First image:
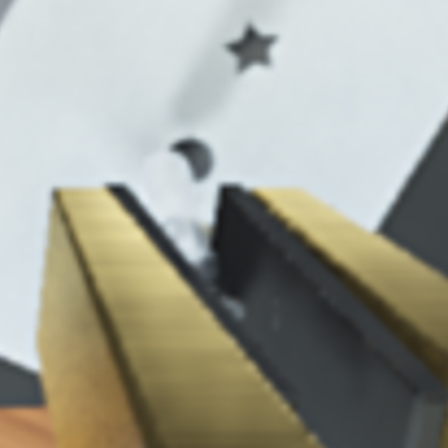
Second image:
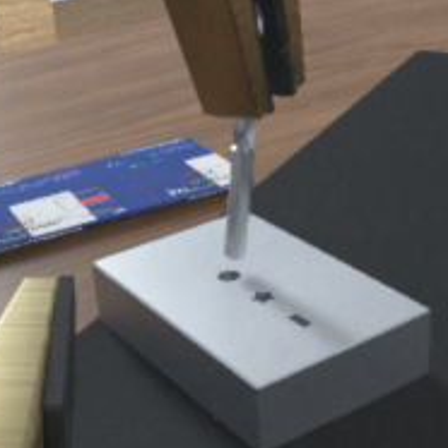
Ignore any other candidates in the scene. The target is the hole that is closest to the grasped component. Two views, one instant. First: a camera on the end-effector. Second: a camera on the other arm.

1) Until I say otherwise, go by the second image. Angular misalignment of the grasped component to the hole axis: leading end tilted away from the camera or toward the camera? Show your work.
If it were straight, the grasped component would be seen about 63° from end-on
It's seen about 68° from end-on
Its rear end leans 68 - 63 = 5° away from the camera, so its leading end points toward the camera
=> toward
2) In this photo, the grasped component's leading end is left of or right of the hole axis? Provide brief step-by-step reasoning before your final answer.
Leading end at (234, 256), hole at (229, 275)
Gap along the axis ≈ 3.3 mm
Pushed straight in, it lands at (235, 269)
Its miss has a component of 7.1 px right
Scale that way ≈ 4.45 px/mm
Offset = 7.1 / 4.45 = 1.6 mm
=> right
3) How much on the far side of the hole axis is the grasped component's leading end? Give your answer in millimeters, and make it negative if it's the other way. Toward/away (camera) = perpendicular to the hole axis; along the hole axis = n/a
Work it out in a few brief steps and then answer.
The second image: leading end at (234, 256), hole at (229, 275)
The first image: leading end at (164, 173), hole at (188, 161)
Let g be the gap along the axis, d the offset away from the second image's camera, and s the offset to the right in the second image
s ≈ 1.6 mm
In the second image it looks 4.1 mm out along the axis: 0.88 g + 0.47 d = 4.1
In the first image it looks -2.6 mm across the axis (right is positive): -1.0 d + 0.07 s = -2.6
Solving: g = 3.2 mm, d = 2.7 mm
=> 2.7
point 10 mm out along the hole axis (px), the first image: (212, 193)
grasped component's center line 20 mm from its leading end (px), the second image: (241, 172)
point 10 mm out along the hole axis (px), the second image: (225, 235)
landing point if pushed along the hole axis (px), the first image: (157, 163)
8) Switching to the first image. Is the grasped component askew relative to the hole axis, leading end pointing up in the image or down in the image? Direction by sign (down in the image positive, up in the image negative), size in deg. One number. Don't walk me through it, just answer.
4
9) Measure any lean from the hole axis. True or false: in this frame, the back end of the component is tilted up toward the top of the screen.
True
